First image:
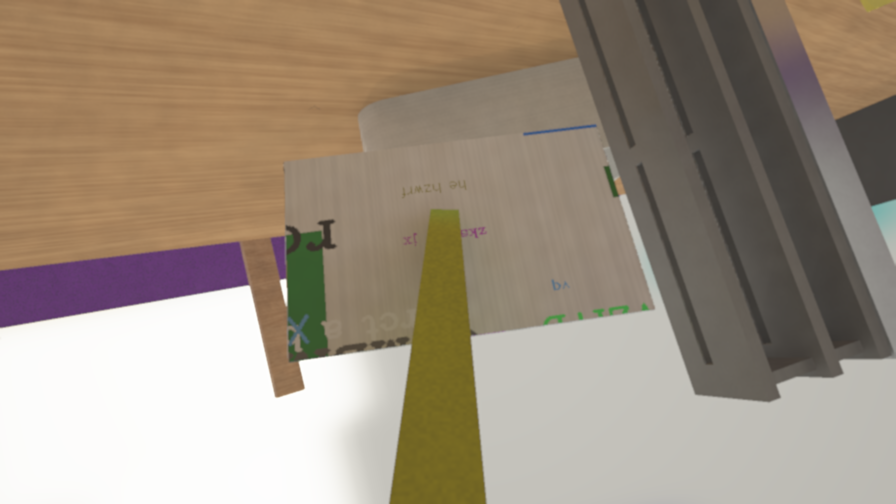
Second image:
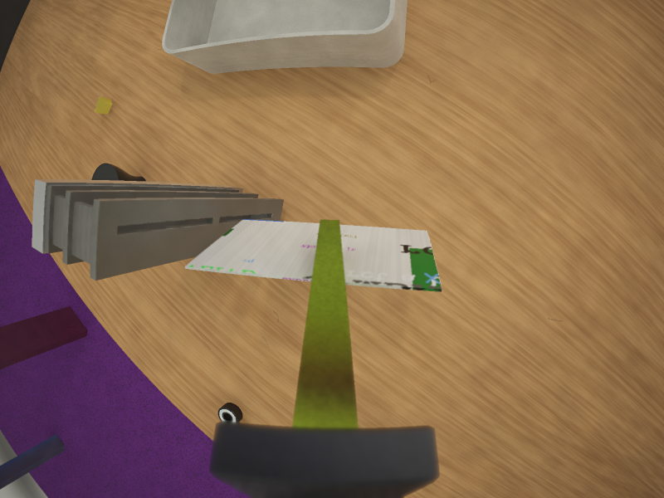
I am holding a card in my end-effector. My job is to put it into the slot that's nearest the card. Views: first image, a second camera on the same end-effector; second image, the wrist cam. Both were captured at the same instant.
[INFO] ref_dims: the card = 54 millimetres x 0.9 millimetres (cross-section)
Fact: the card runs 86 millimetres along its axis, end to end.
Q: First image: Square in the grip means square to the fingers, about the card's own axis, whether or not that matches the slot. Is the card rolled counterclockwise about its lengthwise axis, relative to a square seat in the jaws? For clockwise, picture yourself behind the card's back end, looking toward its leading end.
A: No

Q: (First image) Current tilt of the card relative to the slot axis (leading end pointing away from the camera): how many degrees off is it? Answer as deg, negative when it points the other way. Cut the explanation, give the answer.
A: -10

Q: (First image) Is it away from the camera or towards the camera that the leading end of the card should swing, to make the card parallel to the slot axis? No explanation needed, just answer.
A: Away

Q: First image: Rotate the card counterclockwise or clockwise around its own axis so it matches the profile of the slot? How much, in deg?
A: 14 degrees clockwise

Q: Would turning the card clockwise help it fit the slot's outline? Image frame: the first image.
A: Yes.

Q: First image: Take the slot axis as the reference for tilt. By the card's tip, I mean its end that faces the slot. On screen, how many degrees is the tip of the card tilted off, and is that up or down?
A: 7°, down

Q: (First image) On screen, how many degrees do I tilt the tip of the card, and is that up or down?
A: 7°, up

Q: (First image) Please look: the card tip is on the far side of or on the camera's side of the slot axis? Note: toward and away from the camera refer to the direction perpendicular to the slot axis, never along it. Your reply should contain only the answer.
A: Camera's side

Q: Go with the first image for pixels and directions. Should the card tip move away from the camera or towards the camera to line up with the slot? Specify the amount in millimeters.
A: 3.5 mm away
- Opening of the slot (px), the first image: (672, 261)
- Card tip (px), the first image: (623, 209)
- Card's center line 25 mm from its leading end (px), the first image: (527, 222)
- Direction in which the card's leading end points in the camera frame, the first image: [0.99, -0.13, 0.06]
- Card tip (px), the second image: (218, 240)
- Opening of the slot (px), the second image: (172, 224)
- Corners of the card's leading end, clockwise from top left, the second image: (186, 264), (241, 220), (242, 221), (186, 267)
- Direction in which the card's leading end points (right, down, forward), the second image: [-0.99, -0.07, 0.15]
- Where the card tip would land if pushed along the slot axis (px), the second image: (195, 233)
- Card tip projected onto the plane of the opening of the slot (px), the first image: (663, 199)
